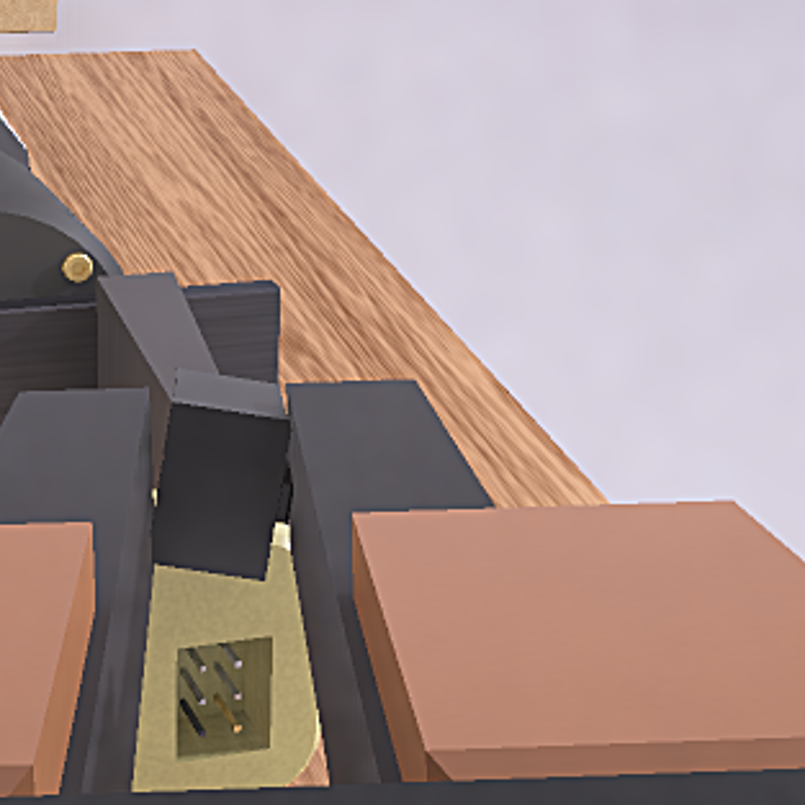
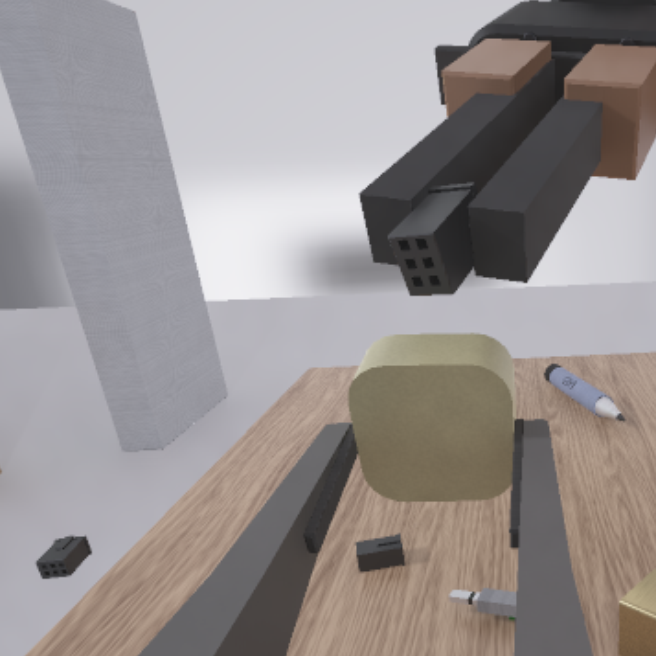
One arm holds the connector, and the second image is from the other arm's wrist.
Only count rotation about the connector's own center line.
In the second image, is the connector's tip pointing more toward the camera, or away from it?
Toward
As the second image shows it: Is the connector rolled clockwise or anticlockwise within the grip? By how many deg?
11° anticlockwise
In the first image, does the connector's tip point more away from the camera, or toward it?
Away
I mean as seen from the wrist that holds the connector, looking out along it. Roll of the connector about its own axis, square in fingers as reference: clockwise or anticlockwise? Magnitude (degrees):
11° clockwise
